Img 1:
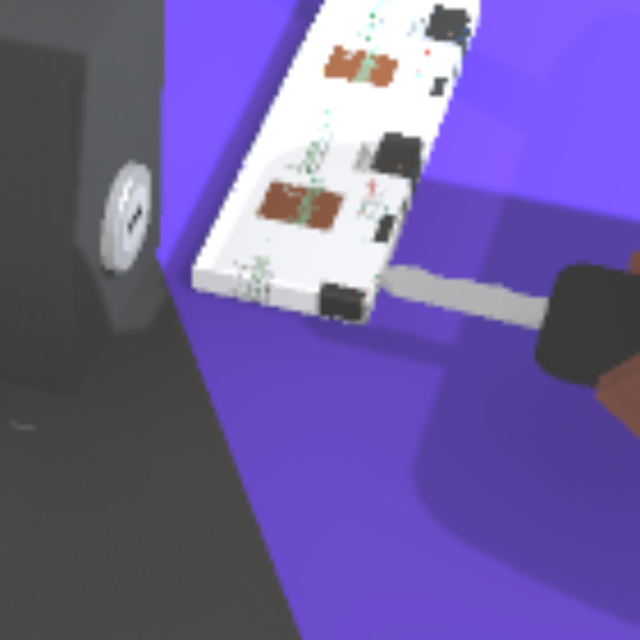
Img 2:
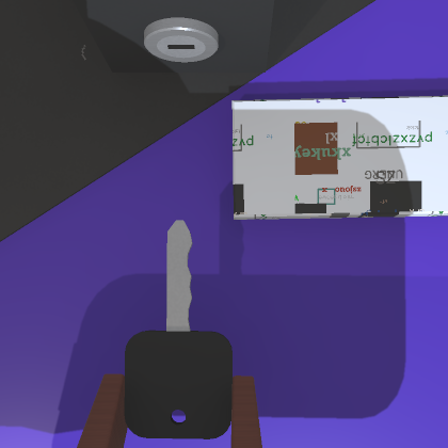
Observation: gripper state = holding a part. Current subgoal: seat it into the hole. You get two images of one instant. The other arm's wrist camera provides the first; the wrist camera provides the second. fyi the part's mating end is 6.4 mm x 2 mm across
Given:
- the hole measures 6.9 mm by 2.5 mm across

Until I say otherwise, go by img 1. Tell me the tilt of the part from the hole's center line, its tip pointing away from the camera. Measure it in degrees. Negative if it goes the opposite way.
0
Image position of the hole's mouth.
[134, 219]
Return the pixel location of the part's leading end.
[380, 275]
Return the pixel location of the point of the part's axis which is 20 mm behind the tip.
[495, 301]
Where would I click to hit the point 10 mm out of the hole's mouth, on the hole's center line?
[188, 232]
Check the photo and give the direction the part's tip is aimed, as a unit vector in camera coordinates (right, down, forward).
[-0.95, -0.25, 0.18]
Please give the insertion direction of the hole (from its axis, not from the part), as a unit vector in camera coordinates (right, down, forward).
[-0.95, -0.25, 0.18]
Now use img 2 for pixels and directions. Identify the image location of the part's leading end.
[180, 220]
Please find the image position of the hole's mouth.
[181, 47]
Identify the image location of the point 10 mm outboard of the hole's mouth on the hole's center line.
[180, 86]
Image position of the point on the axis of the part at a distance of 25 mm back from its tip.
[179, 317]
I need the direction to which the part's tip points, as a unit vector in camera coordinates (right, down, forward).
[0.01, -1.00, -0.04]
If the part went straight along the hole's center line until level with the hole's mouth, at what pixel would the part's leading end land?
[181, 46]
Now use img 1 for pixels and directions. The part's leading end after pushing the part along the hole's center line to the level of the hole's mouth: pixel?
[134, 218]
